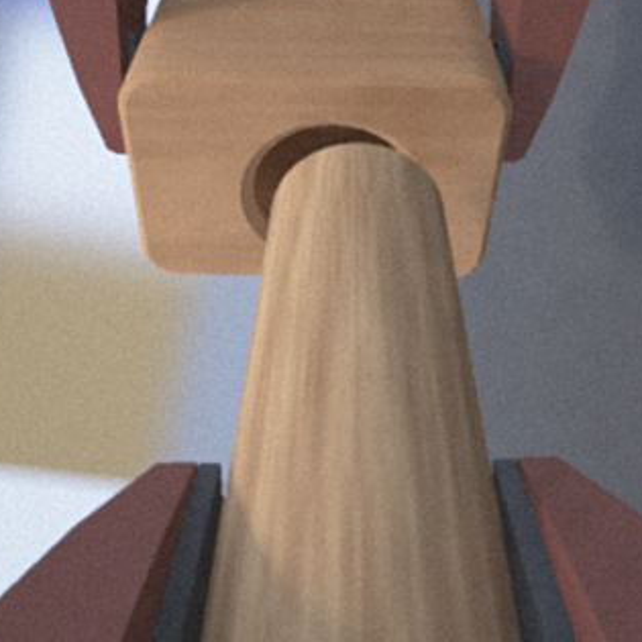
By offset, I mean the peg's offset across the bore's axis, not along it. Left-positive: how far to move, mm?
3.8 mm
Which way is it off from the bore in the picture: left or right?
Right
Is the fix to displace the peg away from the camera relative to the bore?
Yes
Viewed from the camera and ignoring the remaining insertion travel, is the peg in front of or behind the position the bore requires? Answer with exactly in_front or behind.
in_front
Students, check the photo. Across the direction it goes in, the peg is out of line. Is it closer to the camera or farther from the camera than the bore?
Closer
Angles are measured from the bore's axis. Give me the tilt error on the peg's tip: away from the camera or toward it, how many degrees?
Away from the camera, 6°
